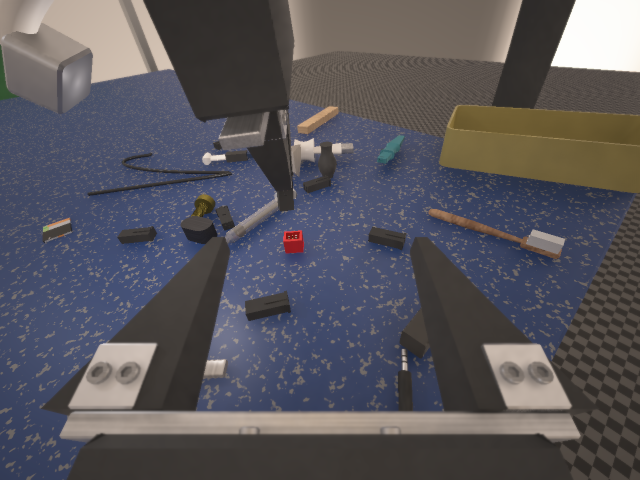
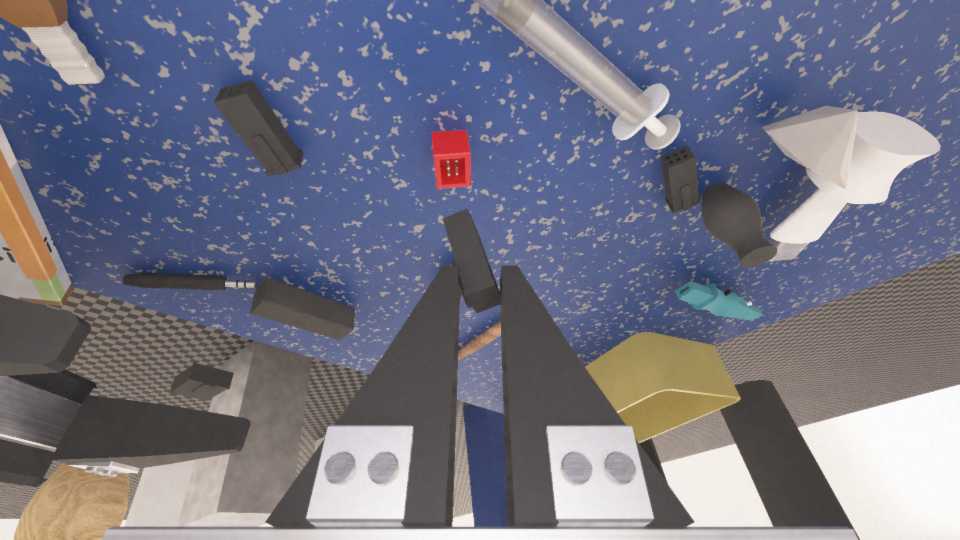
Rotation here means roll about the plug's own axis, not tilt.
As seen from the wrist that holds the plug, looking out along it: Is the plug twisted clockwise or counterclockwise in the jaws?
counterclockwise
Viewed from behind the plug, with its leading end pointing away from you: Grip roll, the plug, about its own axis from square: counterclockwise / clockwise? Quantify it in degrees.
counterclockwise, 16°
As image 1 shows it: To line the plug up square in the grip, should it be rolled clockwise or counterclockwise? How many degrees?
clockwise, 16°
